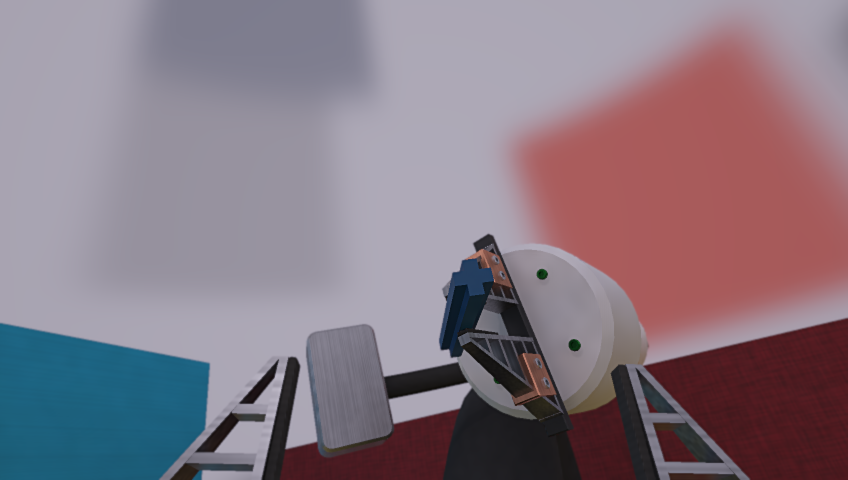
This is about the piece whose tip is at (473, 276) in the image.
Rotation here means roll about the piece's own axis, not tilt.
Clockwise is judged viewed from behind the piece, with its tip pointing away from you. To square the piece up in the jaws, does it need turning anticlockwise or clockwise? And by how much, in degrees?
Clockwise, 7 degrees

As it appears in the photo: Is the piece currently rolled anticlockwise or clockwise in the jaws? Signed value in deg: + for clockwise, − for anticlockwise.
+7
